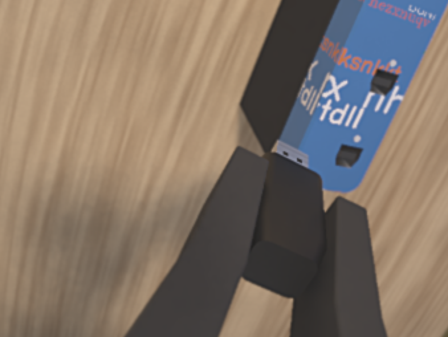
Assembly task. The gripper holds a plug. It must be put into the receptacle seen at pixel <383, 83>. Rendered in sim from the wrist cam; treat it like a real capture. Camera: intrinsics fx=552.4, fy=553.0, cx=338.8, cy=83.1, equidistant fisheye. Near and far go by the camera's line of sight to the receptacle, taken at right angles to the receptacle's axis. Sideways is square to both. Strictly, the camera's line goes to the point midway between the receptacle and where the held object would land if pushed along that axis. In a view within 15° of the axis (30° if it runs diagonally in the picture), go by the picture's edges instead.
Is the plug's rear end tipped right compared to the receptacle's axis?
no

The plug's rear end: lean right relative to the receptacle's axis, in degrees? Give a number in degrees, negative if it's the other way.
-10.5

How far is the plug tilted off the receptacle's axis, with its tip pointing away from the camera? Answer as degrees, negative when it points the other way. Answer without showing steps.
18.2

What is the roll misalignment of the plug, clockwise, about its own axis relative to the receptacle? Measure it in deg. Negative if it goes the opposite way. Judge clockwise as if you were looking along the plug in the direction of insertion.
6.9

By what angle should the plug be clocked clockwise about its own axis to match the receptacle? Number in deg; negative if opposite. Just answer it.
-6.9
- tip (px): (285, 159)
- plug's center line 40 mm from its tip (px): (279, 258)
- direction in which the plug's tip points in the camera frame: [-0.06, -0.30, 0.95]
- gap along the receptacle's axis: 24.2 mm
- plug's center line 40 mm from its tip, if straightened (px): (354, 273)
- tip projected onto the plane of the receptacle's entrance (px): (258, 112)
